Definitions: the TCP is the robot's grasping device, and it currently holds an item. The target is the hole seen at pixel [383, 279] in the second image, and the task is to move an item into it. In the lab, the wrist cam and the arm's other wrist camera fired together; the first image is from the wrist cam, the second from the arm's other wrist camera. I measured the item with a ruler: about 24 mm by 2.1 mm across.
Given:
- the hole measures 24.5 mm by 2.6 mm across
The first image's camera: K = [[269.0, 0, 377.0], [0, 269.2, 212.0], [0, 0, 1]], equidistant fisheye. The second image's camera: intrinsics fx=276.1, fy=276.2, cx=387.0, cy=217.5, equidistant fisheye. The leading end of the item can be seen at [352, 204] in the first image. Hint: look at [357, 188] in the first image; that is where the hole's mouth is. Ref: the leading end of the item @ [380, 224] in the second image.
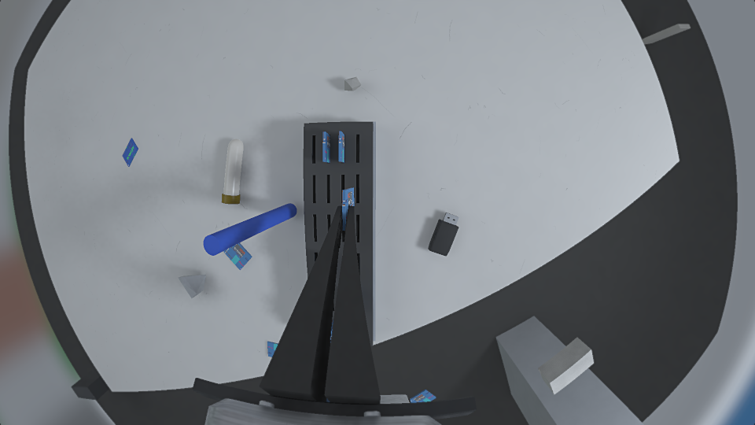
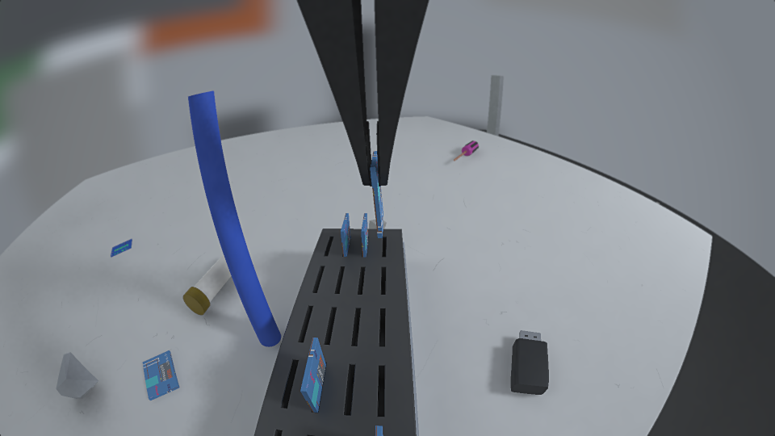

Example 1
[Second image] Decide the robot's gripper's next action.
Swing the item's rear end 4 deg to the right, pivoting on its leading end. Shift the item 1 mm to the right and 9 mm away from the viewer. Then push it straight in.
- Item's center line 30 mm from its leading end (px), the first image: [344, 210]
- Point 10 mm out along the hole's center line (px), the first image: [356, 189]
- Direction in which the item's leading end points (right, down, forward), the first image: [0.07, -0.14, 0.99]
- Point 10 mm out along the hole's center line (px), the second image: [383, 266]
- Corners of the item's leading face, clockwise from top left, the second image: [379, 212], [383, 212], [382, 238], [377, 238]
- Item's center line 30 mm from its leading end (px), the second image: [374, 162]
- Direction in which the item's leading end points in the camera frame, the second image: [0.08, 0.87, 0.48]
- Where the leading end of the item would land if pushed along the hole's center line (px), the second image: [381, 290]
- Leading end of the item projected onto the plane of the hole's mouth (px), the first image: [356, 199]
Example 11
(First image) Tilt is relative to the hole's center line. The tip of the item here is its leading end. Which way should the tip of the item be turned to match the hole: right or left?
Left
